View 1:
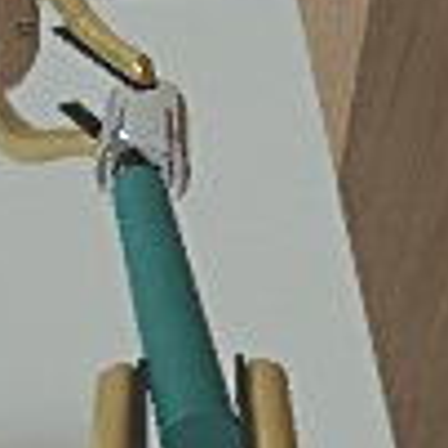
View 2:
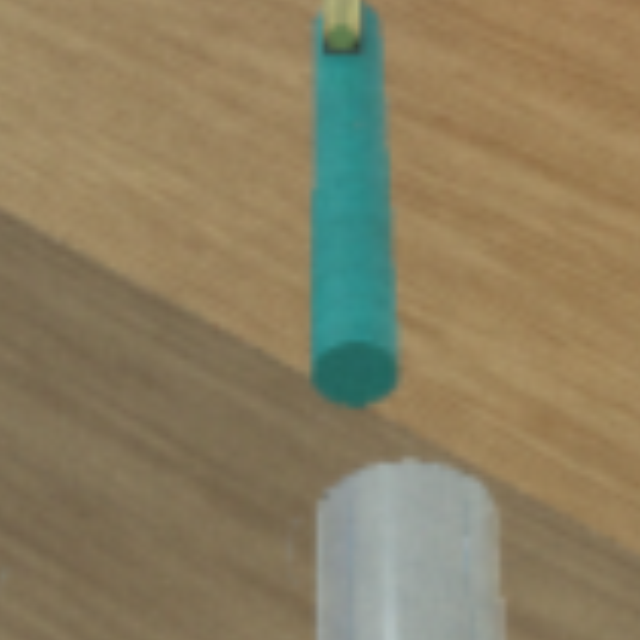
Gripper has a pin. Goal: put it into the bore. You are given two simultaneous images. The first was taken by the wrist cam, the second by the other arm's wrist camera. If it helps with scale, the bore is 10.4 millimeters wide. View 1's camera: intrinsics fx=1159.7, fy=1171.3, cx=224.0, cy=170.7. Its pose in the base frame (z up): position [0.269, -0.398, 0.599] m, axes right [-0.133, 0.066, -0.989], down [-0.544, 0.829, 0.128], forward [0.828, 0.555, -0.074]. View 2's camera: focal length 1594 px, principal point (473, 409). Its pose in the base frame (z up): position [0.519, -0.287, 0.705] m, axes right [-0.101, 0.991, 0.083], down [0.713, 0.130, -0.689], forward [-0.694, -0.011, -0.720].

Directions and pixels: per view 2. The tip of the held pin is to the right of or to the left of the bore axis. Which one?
Left
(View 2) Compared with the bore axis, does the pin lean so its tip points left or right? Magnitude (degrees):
Right, 1 deg
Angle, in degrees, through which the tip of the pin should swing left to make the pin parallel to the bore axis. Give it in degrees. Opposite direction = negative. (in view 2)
+1
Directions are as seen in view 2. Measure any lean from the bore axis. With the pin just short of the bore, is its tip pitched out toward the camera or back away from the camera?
Out toward the camera
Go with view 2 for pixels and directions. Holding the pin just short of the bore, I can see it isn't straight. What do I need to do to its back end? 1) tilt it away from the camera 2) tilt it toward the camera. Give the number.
2
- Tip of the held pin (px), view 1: (139, 191)
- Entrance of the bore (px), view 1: (143, 173)
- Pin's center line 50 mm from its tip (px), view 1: (184, 376)
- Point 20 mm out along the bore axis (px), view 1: (140, 230)
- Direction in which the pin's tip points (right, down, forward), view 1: [-0.17, -0.39, 0.90]
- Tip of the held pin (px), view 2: (355, 375)
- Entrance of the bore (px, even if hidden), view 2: (406, 512)
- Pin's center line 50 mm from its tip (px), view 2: (349, 85)
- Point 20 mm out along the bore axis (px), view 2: (402, 341)
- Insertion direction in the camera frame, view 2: [0.05, 0.77, -0.63]
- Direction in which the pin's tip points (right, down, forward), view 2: [0.07, 0.69, -0.72]
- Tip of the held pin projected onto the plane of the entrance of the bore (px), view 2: (355, 513)
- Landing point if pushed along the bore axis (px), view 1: (141, 148)
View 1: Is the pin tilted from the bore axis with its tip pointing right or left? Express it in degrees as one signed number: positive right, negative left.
-7
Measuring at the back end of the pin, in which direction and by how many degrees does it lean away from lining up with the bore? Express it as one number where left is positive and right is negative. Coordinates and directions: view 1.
-7°
